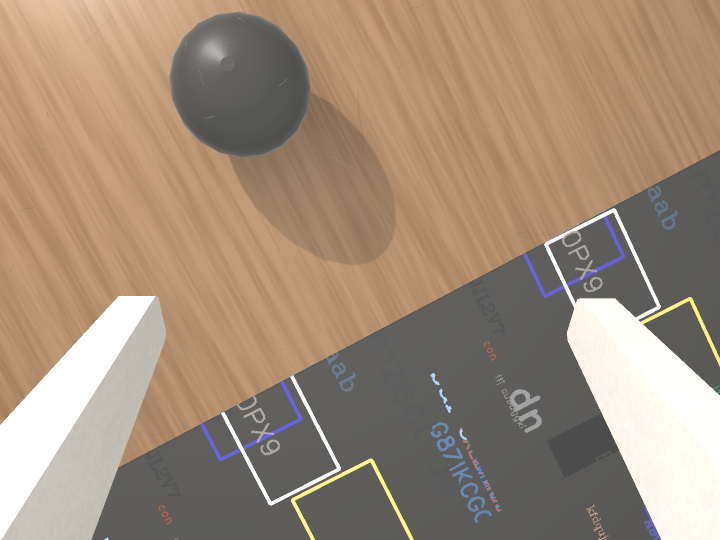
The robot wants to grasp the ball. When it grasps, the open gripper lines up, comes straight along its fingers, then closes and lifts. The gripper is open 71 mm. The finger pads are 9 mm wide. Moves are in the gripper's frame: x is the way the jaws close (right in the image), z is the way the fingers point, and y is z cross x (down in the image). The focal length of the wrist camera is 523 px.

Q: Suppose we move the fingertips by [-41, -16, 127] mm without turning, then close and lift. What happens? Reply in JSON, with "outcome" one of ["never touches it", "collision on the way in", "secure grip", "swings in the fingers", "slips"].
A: {"outcome": "secure grip"}

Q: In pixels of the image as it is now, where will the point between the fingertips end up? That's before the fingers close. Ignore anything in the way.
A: [241, 63]
